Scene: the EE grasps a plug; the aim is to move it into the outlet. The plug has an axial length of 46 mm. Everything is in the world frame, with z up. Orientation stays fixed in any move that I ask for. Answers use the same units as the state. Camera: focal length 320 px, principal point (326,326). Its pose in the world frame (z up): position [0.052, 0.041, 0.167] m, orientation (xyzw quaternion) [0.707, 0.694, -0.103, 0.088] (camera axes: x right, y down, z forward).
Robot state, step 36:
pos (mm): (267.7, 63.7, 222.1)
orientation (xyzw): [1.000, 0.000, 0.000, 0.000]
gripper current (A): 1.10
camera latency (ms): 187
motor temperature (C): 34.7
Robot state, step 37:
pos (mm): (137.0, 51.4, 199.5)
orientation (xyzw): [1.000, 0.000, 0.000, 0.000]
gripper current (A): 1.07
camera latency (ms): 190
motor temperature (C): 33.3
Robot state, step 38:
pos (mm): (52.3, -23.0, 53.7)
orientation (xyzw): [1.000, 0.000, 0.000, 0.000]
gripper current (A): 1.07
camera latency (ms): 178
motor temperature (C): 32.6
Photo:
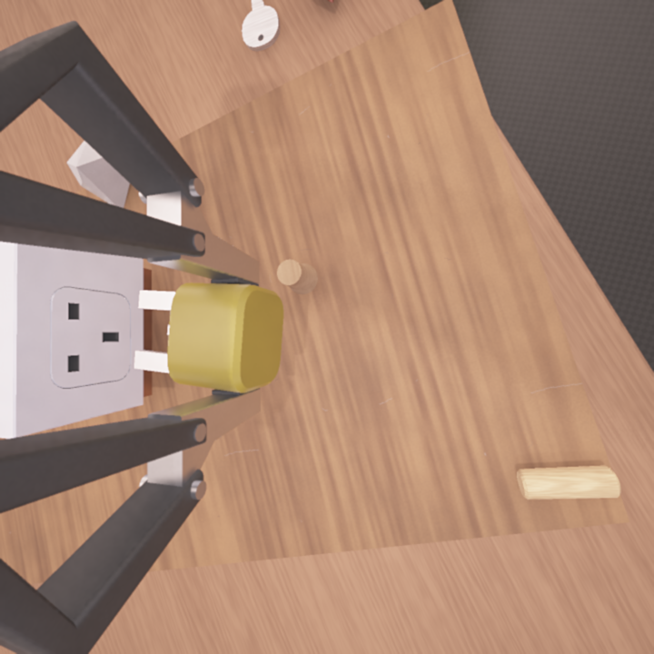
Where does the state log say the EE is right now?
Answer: (52.3, -23.0, 53.7)

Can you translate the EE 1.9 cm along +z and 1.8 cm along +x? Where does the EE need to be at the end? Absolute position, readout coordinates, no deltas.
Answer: (70.3, -23.0, 72.7)

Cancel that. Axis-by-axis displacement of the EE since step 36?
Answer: (-215.4, -86.7, -168.4)
